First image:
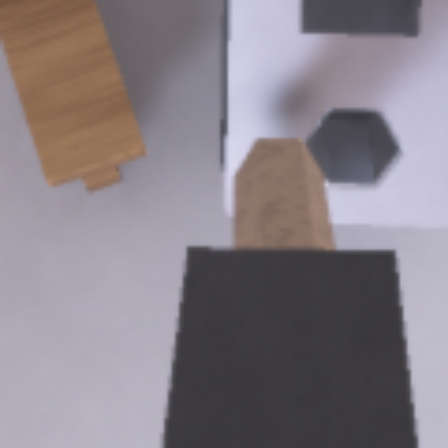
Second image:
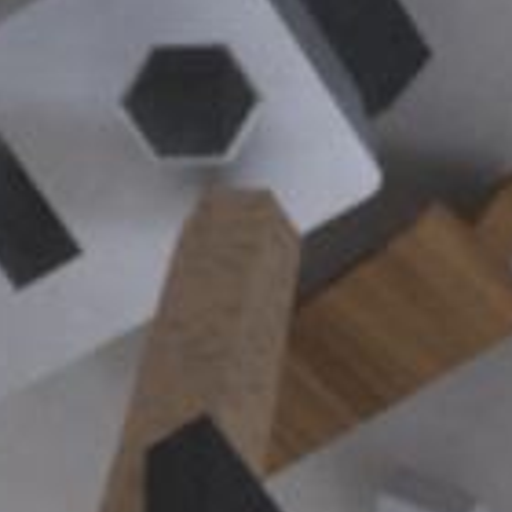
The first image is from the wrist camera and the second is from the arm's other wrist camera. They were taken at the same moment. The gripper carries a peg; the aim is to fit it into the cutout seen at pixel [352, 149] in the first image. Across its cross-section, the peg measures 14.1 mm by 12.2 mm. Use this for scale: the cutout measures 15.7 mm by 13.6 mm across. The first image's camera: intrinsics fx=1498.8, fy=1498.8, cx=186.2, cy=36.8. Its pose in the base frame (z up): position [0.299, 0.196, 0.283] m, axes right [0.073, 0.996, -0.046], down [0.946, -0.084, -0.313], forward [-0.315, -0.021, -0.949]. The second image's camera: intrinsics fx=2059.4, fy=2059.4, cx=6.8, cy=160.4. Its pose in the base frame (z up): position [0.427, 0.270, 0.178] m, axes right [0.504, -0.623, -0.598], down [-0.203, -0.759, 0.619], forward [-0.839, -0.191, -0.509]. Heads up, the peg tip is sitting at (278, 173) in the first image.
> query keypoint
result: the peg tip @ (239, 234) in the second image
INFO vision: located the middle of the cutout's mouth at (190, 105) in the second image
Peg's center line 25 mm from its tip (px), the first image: (283, 235)
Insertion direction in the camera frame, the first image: [0.07, -0.39, 0.92]
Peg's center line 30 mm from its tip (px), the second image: (208, 374)
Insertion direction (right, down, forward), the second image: [0.07, -0.39, 0.92]
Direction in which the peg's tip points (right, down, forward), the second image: [0.20, -0.43, 0.88]
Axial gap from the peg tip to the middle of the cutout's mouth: 11.6 mm
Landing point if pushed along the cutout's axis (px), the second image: (236, 191)
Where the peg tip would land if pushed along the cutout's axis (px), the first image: (279, 140)
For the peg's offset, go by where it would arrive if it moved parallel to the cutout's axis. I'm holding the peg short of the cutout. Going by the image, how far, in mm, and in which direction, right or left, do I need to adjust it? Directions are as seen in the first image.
12.0 mm, right
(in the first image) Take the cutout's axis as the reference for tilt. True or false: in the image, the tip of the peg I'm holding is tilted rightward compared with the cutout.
False
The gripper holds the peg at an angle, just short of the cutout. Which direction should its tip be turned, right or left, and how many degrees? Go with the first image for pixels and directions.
Right, 3 degrees
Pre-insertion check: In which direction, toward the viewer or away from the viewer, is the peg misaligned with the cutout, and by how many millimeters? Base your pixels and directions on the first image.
Toward the viewer, 2.0 mm
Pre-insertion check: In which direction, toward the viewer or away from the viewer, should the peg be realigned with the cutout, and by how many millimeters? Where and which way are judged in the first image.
Away from the viewer, 2.0 mm
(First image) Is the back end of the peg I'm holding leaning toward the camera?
Yes.
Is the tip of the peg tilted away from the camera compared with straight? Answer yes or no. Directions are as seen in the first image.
yes
